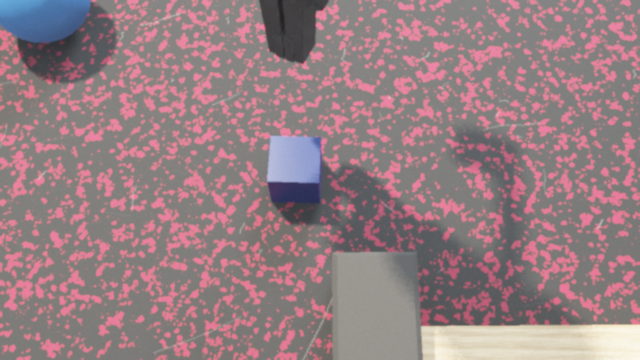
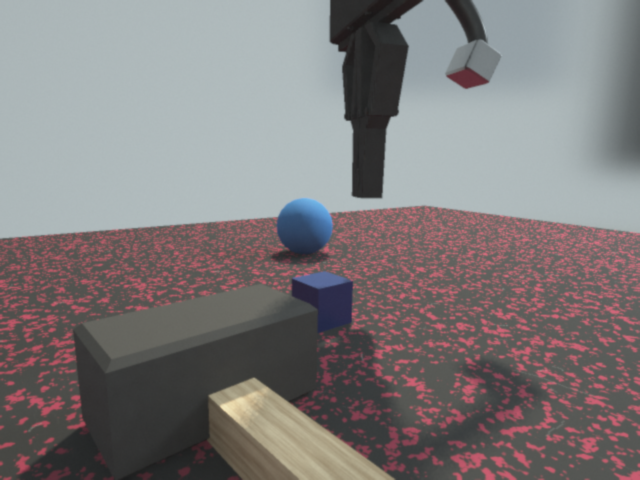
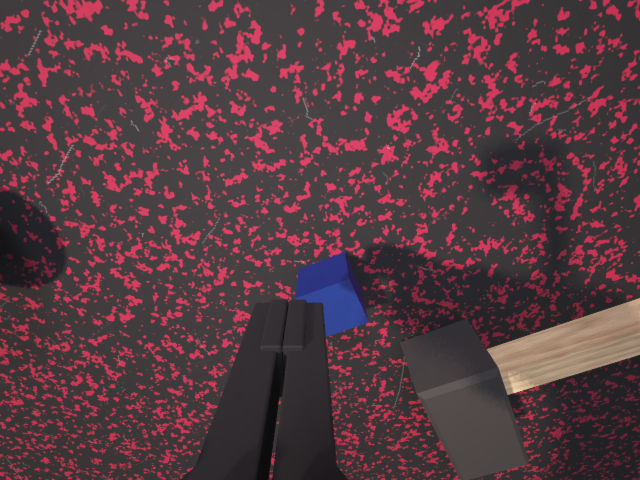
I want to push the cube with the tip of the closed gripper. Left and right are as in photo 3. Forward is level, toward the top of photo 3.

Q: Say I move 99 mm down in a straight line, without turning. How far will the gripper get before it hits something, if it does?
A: About 90 mm
